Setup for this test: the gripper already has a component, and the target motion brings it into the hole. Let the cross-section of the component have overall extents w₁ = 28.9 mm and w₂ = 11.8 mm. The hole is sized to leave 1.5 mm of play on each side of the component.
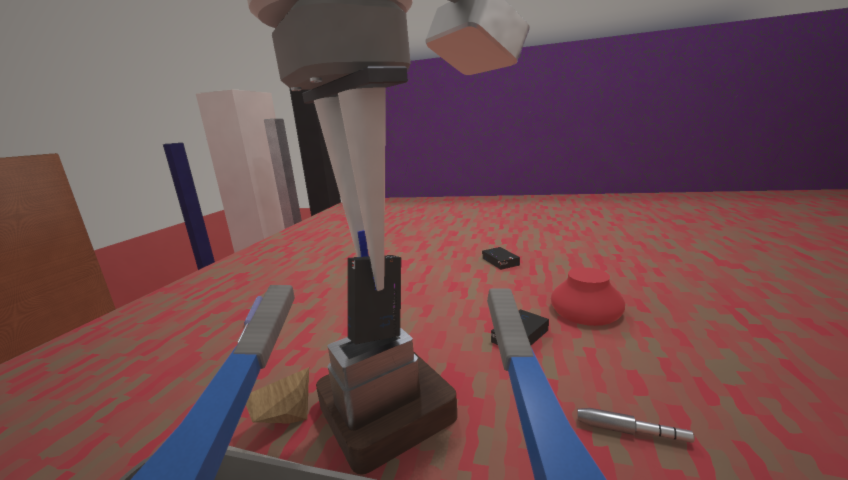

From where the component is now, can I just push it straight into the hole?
No. Swing the component's top 7° left and 12° closer to the camera, pivoting on its leading end. Move the component 2.9 mm left and 4.4 mm farther from the camera. Then guide it straight in.

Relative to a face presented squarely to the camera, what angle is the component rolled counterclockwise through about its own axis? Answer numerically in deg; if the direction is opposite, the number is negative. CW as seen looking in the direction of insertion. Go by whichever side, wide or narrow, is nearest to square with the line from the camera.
25
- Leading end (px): (374, 337)
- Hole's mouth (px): (370, 341)
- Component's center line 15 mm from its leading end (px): (374, 312)
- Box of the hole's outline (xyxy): [340, 328, 398, 357]
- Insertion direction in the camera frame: [0.07, 0.95, 0.31]
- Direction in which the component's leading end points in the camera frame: [-0.02, 1.00, 0.09]
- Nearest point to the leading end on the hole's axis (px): (369, 334)
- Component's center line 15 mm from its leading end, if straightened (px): (371, 314)
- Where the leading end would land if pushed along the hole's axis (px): (375, 345)
